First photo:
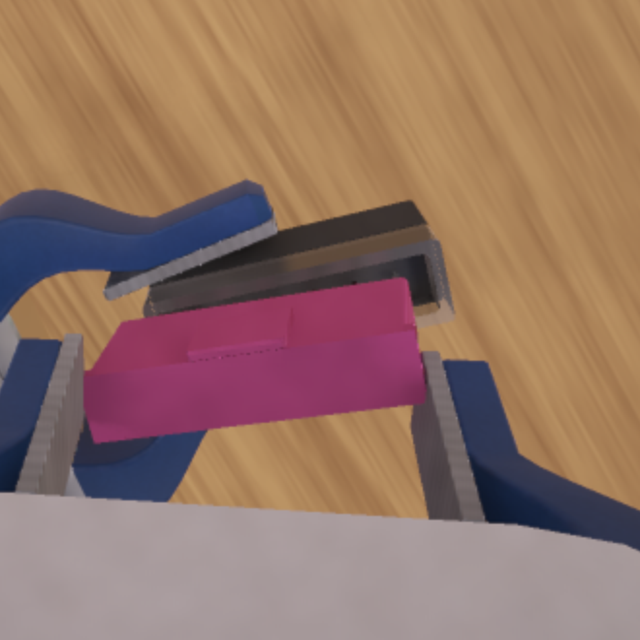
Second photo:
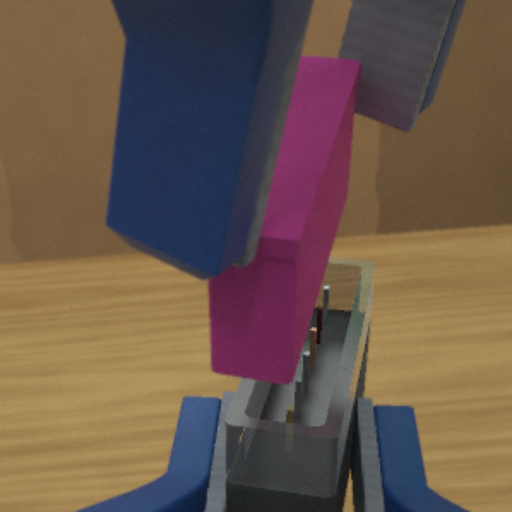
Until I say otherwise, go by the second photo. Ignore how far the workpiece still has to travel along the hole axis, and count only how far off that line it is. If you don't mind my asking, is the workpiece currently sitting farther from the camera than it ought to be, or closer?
closer
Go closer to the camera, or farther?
Farther.
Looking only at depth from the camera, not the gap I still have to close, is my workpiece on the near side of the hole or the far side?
It's on the near side.
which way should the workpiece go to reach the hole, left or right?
right
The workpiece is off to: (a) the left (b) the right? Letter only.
a
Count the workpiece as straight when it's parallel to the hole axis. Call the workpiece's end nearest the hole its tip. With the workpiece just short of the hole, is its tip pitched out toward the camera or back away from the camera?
Back away from the camera
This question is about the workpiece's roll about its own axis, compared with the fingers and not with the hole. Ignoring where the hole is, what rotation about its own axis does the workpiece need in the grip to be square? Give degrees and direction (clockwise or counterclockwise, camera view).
15° clockwise
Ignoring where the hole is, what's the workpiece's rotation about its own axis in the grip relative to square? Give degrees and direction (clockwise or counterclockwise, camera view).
15° counterclockwise
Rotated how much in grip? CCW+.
+15°
